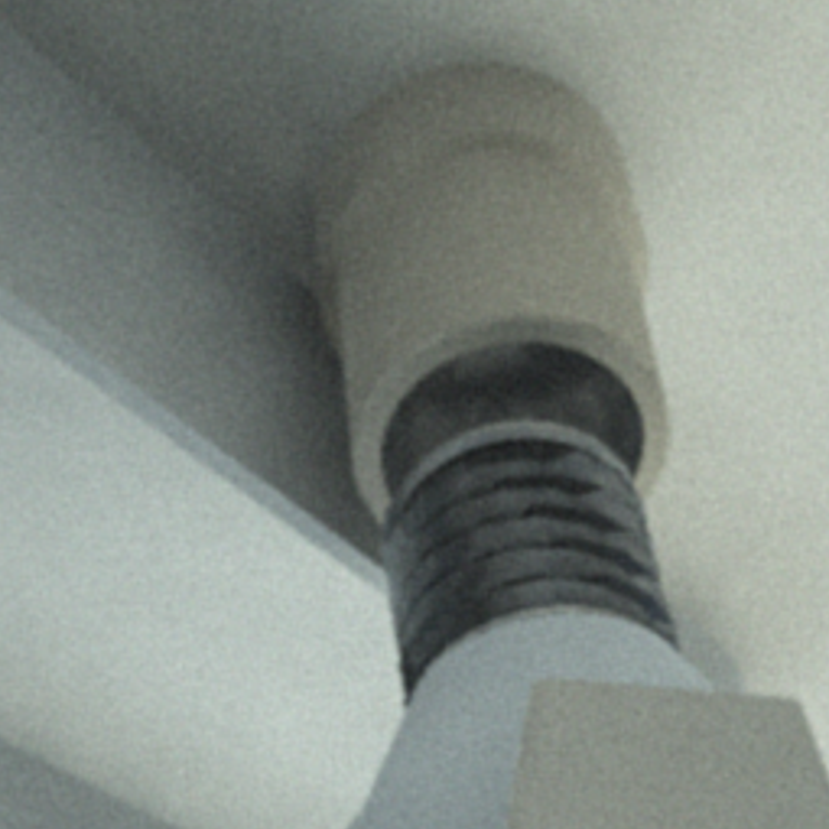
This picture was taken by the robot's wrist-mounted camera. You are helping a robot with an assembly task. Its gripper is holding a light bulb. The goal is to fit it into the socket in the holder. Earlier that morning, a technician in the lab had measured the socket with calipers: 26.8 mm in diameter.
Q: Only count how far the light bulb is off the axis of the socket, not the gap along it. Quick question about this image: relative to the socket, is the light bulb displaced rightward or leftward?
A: It's displaced leftward.

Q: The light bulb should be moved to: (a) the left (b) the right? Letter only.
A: b
